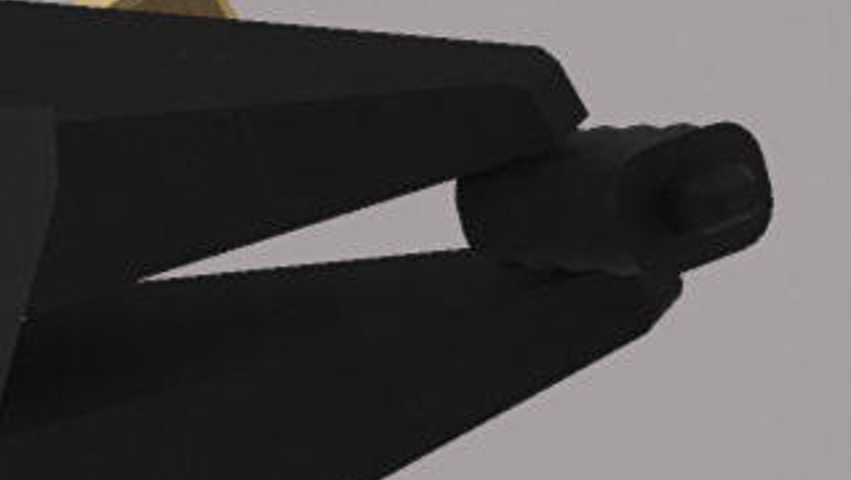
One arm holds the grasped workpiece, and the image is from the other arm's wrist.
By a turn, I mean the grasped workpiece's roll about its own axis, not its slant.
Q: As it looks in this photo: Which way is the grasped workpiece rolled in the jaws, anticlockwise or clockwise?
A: clockwise
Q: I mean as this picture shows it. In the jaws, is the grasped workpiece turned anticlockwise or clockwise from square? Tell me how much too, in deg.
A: 17° clockwise
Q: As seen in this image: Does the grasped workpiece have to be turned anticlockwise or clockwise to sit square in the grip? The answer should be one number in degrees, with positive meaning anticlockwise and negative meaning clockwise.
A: +17
